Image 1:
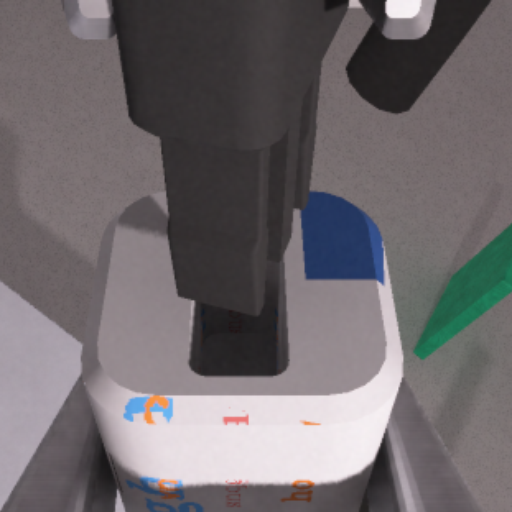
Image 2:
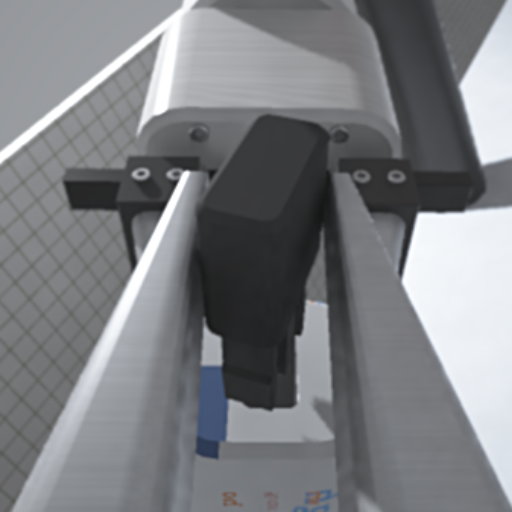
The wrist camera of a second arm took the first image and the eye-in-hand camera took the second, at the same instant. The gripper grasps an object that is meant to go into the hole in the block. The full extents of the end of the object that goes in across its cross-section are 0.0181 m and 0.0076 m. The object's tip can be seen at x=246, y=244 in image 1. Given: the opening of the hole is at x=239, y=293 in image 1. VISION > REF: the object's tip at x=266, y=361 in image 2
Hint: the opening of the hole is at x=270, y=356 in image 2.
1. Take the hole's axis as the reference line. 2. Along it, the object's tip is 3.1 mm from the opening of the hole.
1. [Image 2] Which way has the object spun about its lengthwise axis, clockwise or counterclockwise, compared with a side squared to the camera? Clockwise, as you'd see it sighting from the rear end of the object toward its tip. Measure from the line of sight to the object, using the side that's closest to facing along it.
Clockwise
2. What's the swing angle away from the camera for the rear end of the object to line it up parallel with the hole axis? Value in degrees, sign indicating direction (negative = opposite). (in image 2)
0
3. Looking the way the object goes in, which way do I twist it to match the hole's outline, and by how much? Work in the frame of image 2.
Counterclockwise, 19°
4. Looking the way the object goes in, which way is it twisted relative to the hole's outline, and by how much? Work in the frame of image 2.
Clockwise, 19°
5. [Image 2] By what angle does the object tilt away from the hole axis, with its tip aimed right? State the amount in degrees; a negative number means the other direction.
0
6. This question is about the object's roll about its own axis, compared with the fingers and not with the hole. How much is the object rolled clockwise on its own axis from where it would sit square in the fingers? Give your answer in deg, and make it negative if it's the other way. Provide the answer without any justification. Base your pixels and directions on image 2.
19
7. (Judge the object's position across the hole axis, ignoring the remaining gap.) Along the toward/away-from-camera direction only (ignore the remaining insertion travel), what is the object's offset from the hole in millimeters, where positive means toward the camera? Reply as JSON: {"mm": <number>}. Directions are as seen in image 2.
{"mm": 3}
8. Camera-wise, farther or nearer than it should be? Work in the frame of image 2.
Nearer
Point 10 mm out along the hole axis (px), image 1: x=238, y=209
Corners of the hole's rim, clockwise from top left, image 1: x=196, y=224, x=282, y=224, x=290, y=376, x=187, y=376
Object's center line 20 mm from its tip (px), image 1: x=248, y=25
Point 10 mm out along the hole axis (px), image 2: x=270, y=316
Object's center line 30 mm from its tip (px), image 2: x=267, y=214
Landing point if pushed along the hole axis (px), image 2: x=265, y=373
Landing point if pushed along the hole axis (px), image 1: x=246, y=269
